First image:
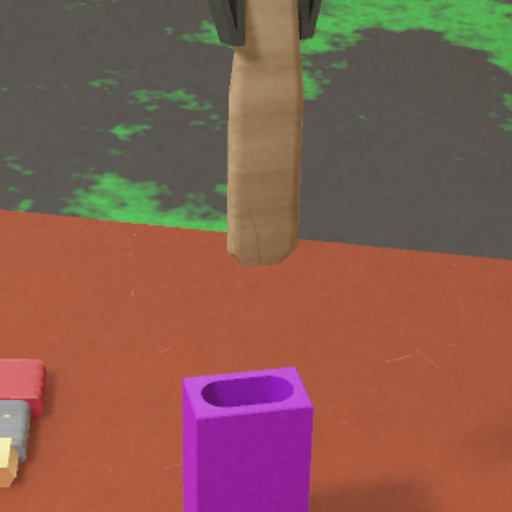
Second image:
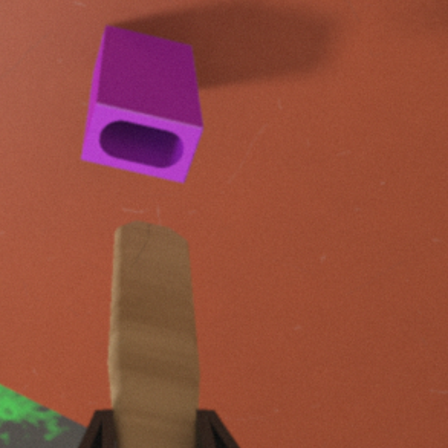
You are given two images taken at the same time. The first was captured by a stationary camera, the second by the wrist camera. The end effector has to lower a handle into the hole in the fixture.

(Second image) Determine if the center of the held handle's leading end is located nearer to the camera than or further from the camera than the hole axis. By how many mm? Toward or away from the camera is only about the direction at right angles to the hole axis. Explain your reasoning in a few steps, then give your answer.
The second image: leading end at [151, 229], hole at [141, 144]
The first image: leading end at [261, 261], hole at [247, 391]
Let g be the gap along the axis, d the offset away from the second image's camera, and s the offset to the right in the second image
s ≈ 2.3 mm
In the second image it looks 19.2 mm out along the axis: 0.5 g + 0.87 d - 0.01 s = 19.2
In the first image it looks 30.3 mm out along the axis: 0.83 g - 0.49 d + 0.27 s = 30.3
Solving: g = 36.4 mm, d = 1.2 mm
=> 1.2 mm further

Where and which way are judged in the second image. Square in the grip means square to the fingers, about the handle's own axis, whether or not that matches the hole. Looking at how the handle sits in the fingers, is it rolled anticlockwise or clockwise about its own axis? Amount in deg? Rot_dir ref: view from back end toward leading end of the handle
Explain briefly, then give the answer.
Across its leading end, its midline runs from [130, 224] to [172, 234]
Square in the fingers, that would run from [129, 228] to [173, 230]
So it's rolled about 13° clockwise
=> 13° clockwise

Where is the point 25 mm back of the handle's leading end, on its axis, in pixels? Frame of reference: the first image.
[264, 163]

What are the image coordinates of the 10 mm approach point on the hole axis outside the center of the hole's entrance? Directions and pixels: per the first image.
[248, 357]

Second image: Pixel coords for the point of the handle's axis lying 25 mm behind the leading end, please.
[153, 305]

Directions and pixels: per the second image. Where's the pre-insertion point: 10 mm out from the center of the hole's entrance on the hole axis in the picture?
[141, 164]

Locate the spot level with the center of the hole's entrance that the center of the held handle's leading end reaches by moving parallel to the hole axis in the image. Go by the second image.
[150, 148]

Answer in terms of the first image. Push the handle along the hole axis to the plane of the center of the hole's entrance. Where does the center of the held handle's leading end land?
[258, 391]

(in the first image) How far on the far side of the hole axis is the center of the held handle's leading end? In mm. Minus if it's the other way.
+0.1

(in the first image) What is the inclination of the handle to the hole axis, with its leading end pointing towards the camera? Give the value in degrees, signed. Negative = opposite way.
0
